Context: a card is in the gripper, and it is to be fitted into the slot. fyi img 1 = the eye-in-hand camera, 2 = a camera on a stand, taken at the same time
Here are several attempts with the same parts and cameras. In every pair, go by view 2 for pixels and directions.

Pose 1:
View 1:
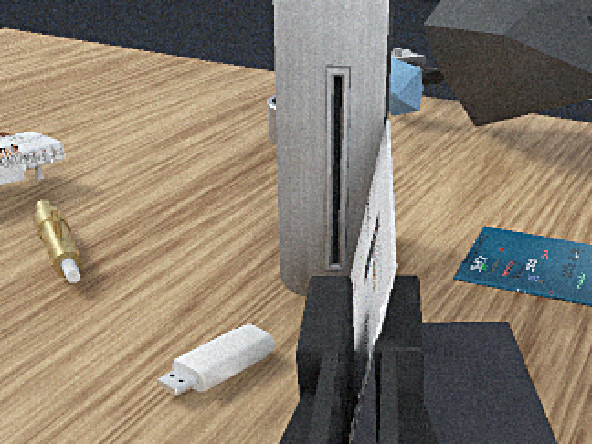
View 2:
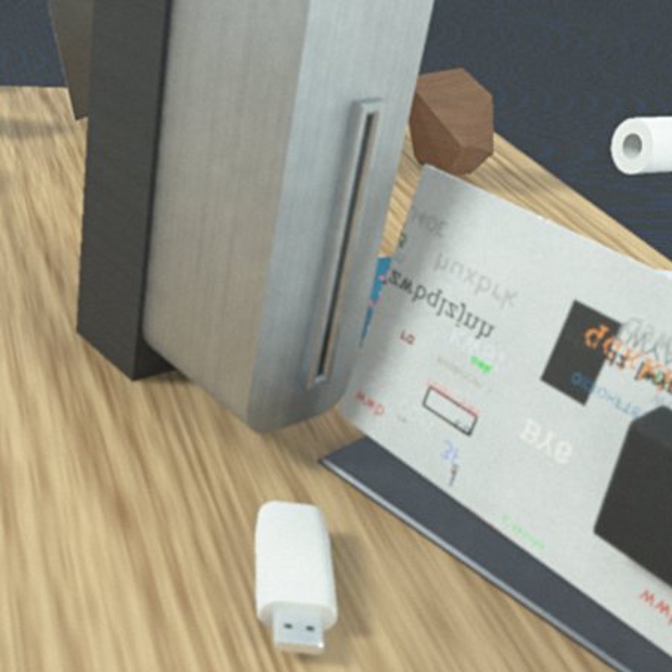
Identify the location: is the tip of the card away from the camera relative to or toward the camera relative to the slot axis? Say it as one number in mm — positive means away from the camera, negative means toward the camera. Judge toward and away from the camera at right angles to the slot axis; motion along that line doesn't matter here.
12.2

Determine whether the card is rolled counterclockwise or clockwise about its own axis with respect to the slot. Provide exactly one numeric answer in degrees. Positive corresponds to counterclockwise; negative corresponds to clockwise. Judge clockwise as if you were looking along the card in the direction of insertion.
-10.1

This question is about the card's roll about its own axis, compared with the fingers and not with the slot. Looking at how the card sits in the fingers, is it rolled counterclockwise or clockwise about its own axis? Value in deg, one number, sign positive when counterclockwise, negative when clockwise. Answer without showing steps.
-13.6

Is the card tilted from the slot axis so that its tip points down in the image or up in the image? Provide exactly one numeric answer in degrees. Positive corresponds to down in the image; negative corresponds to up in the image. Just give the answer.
0.5
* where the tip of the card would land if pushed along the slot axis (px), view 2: [369, 288]

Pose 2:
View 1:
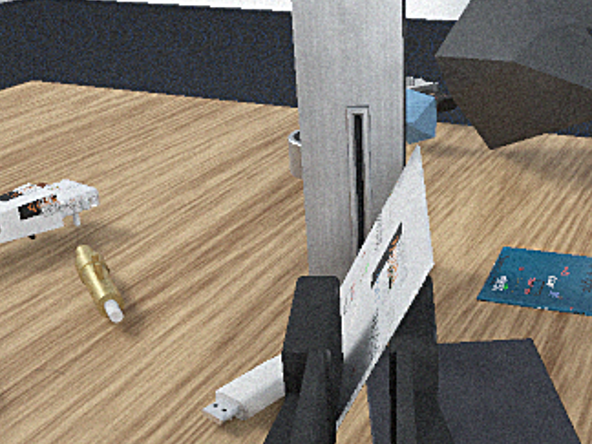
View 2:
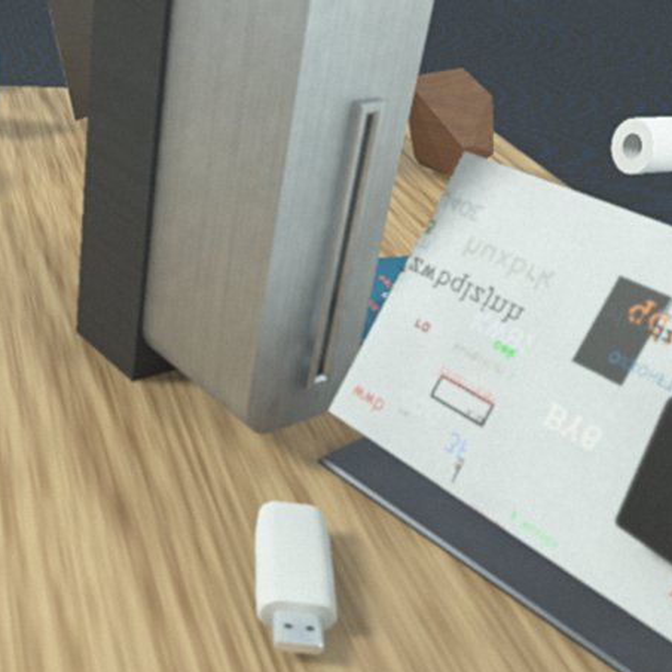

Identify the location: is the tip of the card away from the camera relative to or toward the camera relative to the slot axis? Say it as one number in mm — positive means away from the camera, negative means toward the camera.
4.4

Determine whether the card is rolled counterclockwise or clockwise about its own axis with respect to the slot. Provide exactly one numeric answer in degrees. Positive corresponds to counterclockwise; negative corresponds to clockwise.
-28.0

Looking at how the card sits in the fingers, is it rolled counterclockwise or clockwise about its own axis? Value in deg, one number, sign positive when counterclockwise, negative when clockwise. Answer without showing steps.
-28.0

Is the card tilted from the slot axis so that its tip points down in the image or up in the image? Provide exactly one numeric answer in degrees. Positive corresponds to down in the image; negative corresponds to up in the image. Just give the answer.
2.8
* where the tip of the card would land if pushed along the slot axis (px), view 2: [358, 261]

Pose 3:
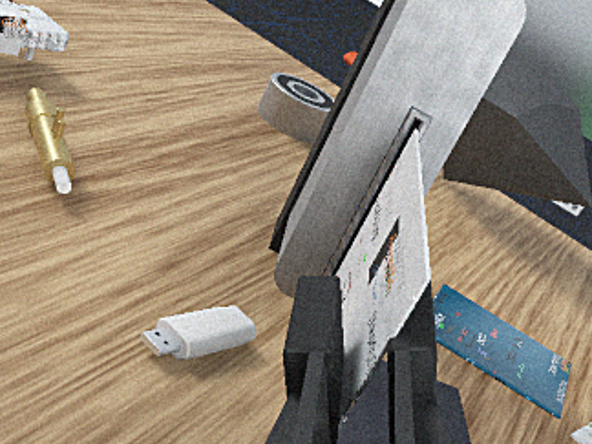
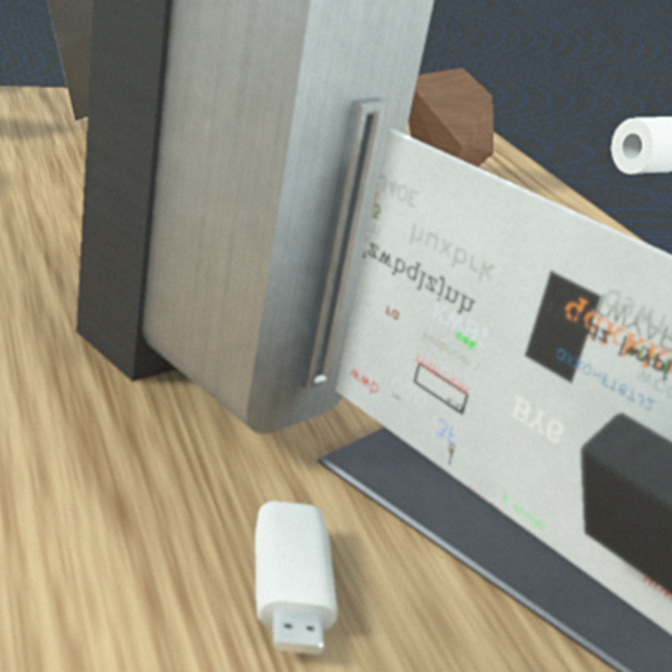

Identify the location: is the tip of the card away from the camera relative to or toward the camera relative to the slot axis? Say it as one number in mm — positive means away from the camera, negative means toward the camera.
0.0

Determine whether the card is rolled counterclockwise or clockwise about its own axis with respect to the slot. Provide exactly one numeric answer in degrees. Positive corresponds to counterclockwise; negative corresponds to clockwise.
0.0

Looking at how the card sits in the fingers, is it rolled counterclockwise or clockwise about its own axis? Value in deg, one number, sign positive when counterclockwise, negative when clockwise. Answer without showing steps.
-27.9

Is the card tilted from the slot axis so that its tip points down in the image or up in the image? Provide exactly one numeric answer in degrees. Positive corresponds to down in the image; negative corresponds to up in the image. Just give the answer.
0.1
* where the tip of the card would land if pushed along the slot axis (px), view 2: [343, 258]

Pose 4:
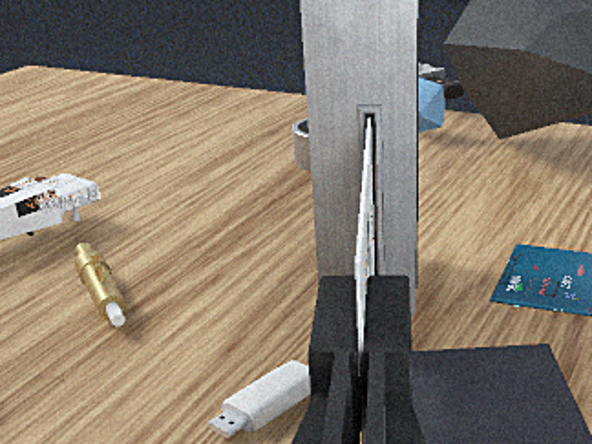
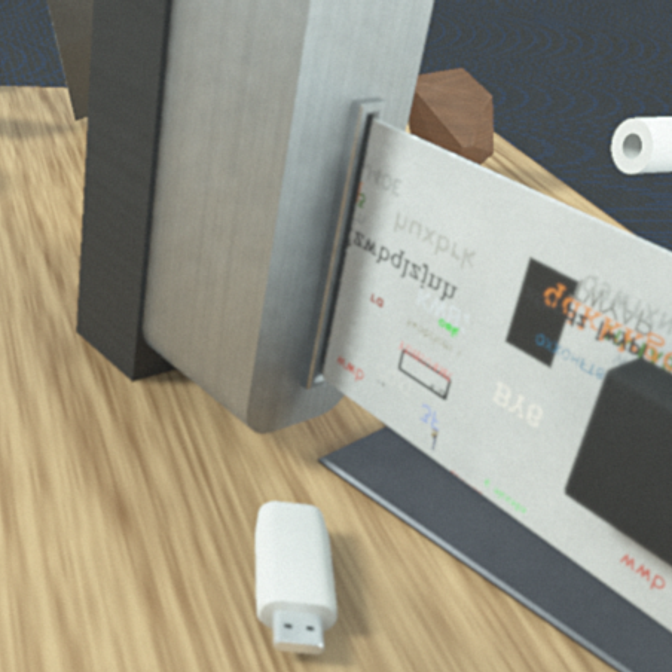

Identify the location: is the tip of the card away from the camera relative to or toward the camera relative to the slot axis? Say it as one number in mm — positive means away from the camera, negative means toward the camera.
0.0

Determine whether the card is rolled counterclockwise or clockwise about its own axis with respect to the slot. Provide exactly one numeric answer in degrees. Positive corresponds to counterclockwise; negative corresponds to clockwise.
0.0

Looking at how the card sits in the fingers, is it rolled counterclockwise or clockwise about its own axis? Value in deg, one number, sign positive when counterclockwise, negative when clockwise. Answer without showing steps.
0.0

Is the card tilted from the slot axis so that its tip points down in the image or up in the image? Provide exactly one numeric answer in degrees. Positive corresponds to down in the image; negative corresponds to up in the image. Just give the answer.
0.0
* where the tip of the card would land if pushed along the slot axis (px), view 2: [345, 256]

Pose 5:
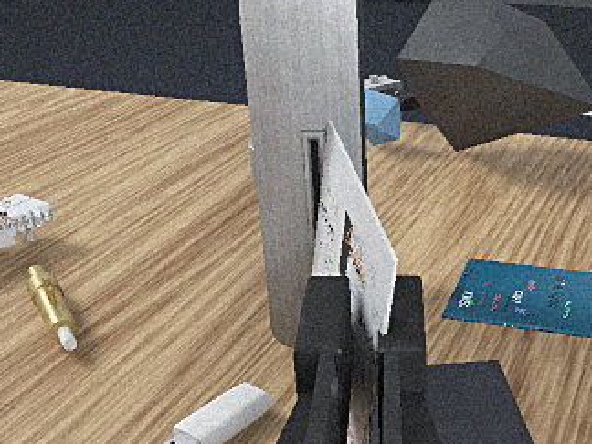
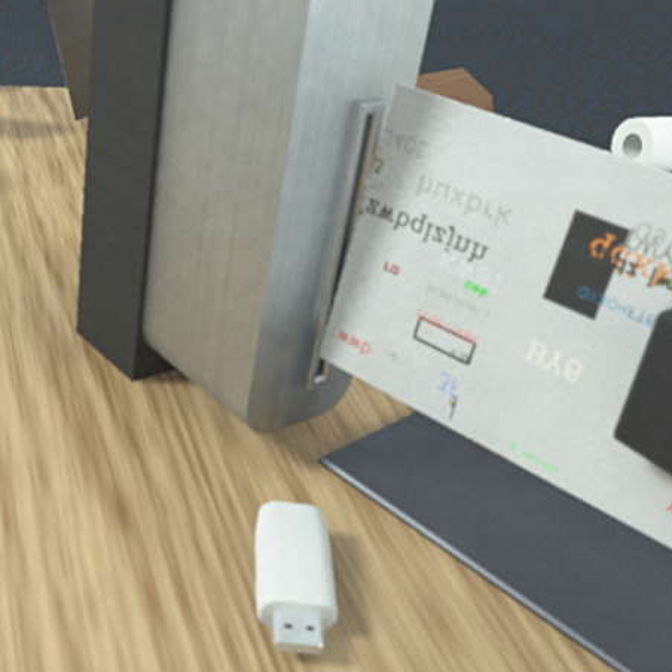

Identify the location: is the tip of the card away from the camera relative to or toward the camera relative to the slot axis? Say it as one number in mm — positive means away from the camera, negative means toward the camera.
-2.8

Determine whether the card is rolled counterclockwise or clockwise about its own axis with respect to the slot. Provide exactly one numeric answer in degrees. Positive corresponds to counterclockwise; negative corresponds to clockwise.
-8.9

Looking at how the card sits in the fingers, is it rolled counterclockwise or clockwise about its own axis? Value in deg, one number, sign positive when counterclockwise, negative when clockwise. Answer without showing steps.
-8.9

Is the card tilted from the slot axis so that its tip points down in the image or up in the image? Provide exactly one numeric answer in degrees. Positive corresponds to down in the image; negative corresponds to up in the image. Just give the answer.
4.8
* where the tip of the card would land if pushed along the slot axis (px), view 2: [353, 224]

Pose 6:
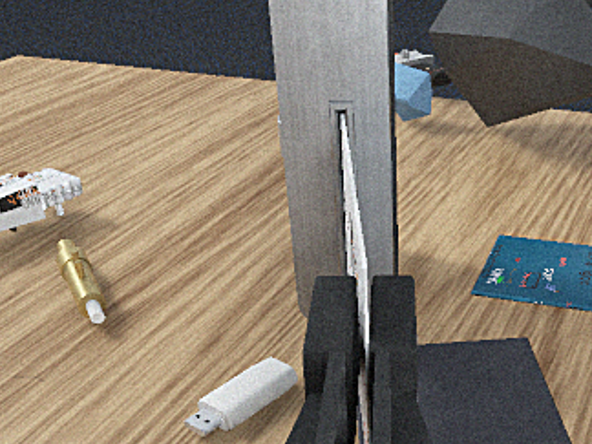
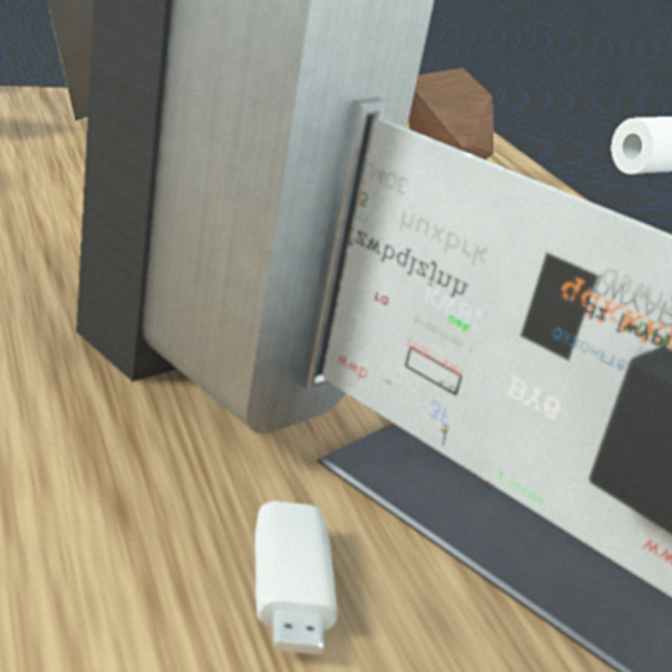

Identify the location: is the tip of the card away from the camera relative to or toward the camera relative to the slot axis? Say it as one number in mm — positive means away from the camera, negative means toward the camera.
-0.1

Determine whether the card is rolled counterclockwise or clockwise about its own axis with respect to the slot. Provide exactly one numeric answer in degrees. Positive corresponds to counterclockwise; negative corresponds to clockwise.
-0.7

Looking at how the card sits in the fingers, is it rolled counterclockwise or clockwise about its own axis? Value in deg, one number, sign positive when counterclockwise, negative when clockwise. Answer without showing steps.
0.0

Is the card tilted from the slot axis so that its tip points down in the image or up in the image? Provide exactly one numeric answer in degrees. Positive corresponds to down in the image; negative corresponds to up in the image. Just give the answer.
2.7
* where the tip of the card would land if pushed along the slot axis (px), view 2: [345, 254]
